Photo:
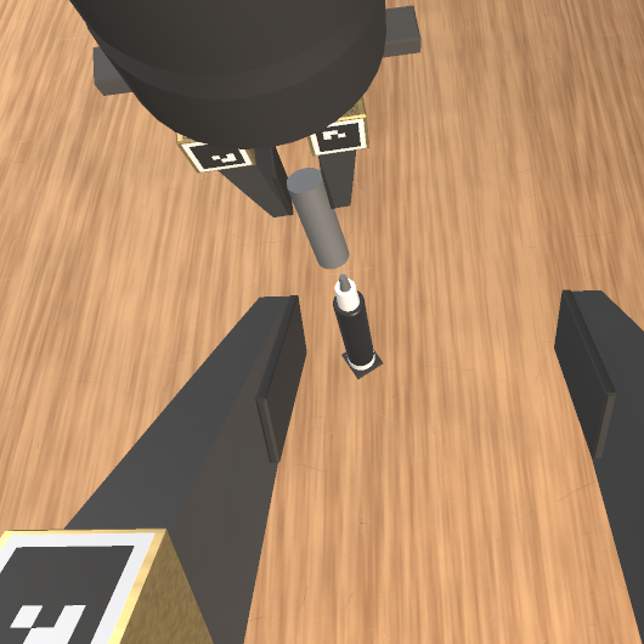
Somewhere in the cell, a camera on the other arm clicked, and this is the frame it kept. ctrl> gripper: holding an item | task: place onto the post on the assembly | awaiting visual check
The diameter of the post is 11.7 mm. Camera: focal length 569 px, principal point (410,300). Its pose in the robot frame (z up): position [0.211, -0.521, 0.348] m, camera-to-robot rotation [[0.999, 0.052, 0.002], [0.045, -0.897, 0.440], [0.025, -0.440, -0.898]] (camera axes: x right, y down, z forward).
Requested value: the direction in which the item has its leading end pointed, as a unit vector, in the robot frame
[0.18, -0.19, -0.97]
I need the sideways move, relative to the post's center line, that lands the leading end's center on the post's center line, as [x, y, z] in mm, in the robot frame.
[2.2, 0.0, 0.1]
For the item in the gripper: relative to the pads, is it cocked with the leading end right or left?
Right
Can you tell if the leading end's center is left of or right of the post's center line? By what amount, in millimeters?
Left, 2.1 mm
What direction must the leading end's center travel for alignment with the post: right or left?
Right
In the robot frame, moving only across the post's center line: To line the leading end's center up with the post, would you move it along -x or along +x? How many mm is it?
+x, 2.2 mm
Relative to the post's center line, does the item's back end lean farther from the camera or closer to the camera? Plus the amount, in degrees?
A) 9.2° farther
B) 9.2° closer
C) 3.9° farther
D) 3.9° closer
A
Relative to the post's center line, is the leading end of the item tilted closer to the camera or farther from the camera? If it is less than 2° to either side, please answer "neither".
Closer
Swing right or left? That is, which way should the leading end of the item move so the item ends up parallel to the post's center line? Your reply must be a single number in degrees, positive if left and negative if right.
5.0
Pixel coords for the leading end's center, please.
(333,257)
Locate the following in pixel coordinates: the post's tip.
(342,276)
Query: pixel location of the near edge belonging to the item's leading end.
(336,268)
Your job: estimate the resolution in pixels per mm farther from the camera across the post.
1.7
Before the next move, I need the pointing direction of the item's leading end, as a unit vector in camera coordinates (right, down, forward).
[0.14, 0.60, 0.79]
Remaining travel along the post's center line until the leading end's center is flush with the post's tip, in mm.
17.3 mm
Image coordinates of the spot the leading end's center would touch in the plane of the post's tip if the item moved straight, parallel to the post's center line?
(338,276)
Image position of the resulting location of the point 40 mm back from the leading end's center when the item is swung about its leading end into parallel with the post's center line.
(319,201)
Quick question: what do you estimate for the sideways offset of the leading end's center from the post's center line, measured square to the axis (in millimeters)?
2.2 mm
